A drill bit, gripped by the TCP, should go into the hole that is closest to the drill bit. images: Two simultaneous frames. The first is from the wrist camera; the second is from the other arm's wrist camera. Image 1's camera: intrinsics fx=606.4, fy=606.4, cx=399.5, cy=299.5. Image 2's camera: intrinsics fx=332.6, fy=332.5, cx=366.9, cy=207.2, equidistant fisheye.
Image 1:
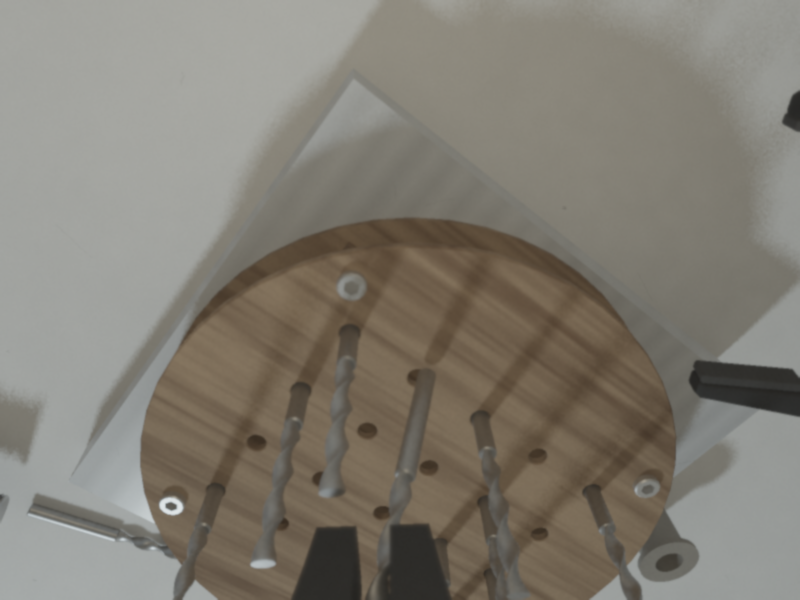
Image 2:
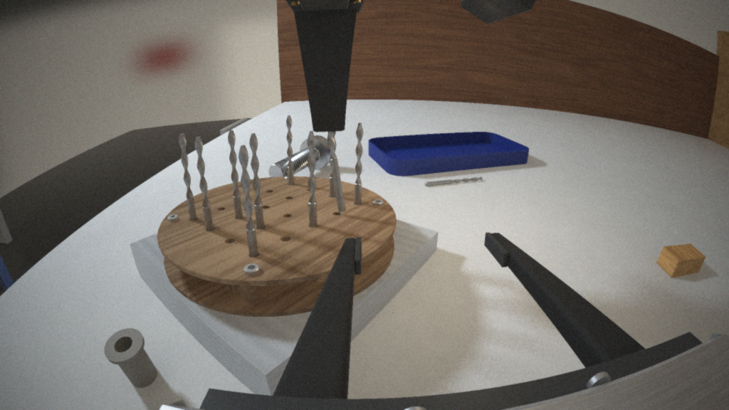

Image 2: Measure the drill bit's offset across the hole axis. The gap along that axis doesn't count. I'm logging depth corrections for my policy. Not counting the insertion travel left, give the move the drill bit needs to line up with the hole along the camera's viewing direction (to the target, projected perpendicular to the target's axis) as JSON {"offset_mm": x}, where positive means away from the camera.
{"offset_mm": 2.2}
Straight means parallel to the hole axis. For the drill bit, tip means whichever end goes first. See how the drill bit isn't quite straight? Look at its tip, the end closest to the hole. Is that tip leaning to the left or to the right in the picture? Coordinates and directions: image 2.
Right
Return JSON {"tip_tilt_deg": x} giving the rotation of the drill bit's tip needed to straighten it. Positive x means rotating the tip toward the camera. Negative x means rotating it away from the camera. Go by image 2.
{"tip_tilt_deg": -12}
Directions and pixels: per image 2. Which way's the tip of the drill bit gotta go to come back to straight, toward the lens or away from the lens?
Away
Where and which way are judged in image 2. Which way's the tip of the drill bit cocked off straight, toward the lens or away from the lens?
Toward
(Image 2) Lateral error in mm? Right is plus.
2.9 mm
